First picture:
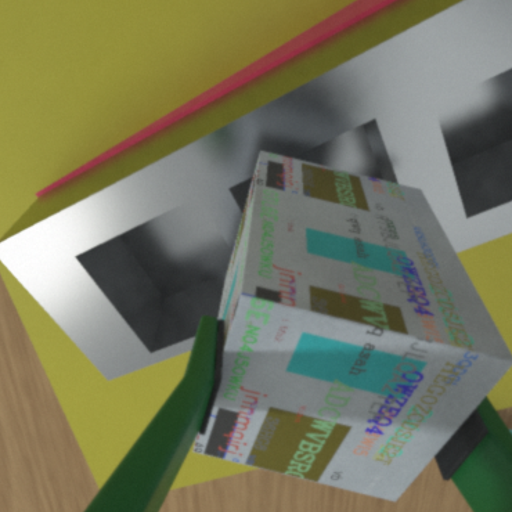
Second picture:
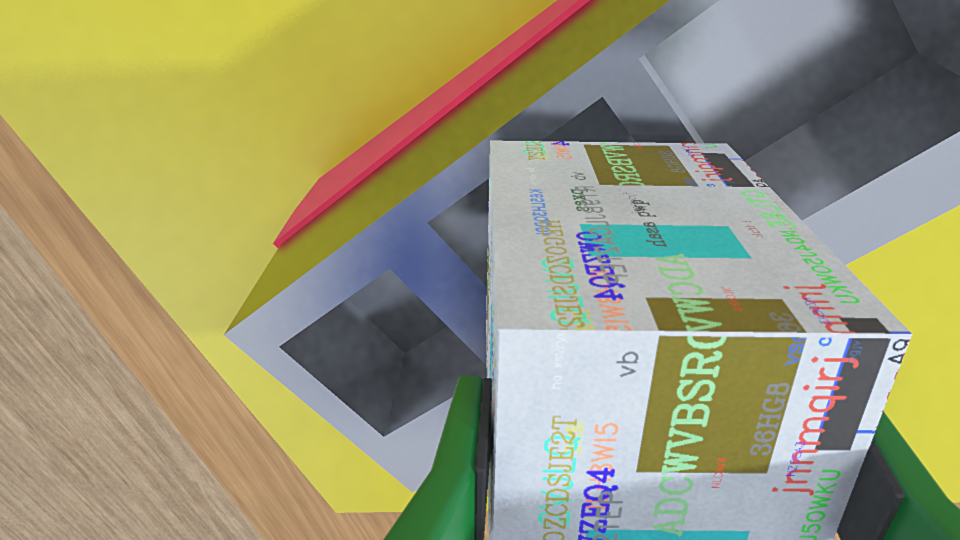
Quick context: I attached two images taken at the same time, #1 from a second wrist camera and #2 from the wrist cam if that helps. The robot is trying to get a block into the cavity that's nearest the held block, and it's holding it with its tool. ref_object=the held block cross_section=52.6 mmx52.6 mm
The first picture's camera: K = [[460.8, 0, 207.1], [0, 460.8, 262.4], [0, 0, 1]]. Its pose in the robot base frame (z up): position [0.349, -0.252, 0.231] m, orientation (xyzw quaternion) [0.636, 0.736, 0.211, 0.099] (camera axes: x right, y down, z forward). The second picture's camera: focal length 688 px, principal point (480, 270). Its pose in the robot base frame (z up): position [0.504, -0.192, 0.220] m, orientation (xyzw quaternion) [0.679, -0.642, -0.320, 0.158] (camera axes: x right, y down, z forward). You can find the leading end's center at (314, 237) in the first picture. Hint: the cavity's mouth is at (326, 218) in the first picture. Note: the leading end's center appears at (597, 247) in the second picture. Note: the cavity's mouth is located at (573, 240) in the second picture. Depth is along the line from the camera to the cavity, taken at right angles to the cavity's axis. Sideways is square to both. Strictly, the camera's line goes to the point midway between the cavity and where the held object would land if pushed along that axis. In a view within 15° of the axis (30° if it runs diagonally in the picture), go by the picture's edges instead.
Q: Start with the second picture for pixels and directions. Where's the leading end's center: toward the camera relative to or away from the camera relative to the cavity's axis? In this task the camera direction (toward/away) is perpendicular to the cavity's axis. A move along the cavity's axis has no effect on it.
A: Toward
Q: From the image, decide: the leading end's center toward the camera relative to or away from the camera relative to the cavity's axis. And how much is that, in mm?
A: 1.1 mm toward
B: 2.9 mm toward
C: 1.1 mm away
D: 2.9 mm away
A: B
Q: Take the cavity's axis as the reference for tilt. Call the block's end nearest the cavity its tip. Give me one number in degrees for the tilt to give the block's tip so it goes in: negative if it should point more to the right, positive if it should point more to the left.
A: -4°
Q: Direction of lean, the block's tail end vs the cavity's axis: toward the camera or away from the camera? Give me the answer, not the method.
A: Toward
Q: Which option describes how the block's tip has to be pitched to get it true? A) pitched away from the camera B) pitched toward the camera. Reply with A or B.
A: B
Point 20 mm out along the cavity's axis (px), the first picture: (335, 245)
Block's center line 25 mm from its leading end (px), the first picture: (317, 279)
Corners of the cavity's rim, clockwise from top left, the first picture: (228, 188), (375, 118), (420, 246), (288, 296)
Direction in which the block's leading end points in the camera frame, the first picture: [0.14, -0.56, 0.82]
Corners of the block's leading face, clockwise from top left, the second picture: (490, 140), (726, 143), (688, 338), (485, 336)
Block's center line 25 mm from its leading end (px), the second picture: (614, 301)
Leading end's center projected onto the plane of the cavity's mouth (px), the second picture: (594, 227)
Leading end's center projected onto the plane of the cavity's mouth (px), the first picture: (310, 224)
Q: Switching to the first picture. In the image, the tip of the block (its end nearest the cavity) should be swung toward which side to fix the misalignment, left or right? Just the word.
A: left
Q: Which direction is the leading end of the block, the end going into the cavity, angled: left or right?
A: right
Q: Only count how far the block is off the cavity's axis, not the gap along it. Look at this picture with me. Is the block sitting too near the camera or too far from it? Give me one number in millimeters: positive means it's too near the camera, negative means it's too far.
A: -0.7 mm
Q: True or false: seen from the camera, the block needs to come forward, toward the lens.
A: True
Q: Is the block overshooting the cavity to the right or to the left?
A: left
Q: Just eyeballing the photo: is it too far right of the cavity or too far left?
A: It's too far left.
